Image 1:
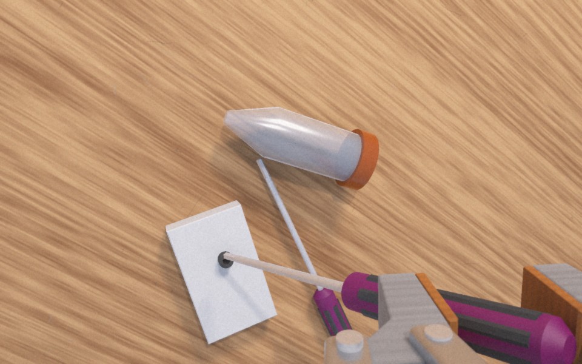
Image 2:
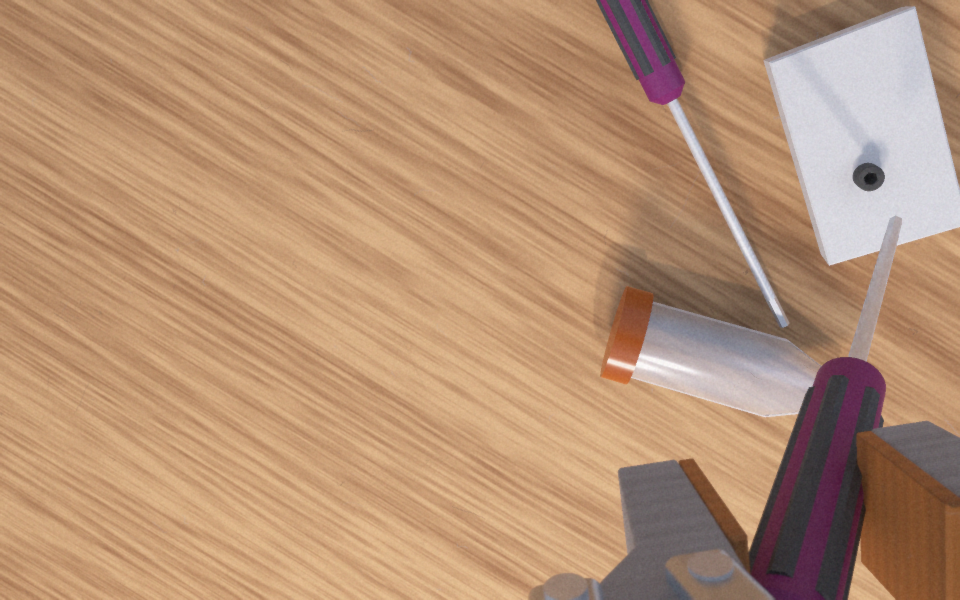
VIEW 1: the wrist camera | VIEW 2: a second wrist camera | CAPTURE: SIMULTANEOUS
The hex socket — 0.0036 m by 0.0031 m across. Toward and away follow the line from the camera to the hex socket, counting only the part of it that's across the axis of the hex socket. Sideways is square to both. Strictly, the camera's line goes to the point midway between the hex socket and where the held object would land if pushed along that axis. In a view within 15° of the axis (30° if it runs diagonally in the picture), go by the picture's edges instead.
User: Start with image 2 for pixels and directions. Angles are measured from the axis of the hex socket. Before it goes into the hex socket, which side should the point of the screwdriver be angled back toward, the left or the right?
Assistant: It should be angled back toward the left.
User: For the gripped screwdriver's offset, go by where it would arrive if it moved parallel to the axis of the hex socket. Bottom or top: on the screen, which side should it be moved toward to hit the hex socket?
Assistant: top
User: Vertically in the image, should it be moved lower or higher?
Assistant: Higher
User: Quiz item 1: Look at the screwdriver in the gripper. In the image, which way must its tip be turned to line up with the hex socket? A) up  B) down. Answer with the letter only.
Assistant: B
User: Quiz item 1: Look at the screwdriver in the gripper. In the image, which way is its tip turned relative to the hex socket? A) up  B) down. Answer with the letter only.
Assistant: A
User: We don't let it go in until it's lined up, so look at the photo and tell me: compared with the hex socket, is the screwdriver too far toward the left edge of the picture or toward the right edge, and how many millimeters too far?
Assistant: Toward the right edge, 3.1 mm
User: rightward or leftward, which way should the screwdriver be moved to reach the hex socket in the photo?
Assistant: leftward
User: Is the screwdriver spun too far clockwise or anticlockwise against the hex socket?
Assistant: clockwise
